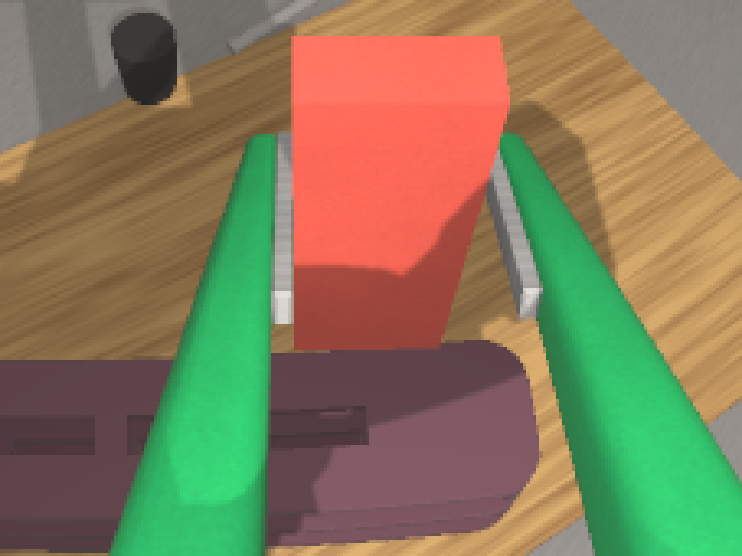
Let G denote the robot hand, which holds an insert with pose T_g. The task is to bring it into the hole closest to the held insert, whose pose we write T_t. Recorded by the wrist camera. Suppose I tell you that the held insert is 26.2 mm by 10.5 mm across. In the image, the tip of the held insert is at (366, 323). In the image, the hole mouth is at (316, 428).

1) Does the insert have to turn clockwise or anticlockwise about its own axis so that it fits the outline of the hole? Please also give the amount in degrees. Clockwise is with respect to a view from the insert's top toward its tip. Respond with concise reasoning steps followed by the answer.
Across its tip, its midline runs from (294, 323) to (437, 322)
Matched to the hole, that would run from (294, 327) to (436, 318)
So it's rolled about 4° clockwise
Answer: anticlockwise, 4°

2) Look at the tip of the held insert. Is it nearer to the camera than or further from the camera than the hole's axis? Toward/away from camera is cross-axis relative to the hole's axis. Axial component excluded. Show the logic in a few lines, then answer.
Tip at (366, 323), hole at (316, 428)
Gap along the axis ≈ 81.5 mm
Pushed straight in, it lands at (345, 458)
Its miss has a component of 27.6 px nearer to the camera
Scale that way ≈ 3.68 px/mm
Offset = 27.6 / 3.68 = 7.5 mm
Answer: nearer
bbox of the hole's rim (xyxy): [262, 405, 369, 450]
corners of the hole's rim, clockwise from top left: (262, 411), (366, 405), (369, 444), (265, 450)
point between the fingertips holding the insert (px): (385, 145)
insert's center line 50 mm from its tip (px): (385, 183)
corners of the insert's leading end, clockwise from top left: (294, 298), (435, 296), (439, 348), (294, 349)
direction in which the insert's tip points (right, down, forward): [0.00, 0.64, 0.77]
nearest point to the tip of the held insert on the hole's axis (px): (325, 283)
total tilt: 2°
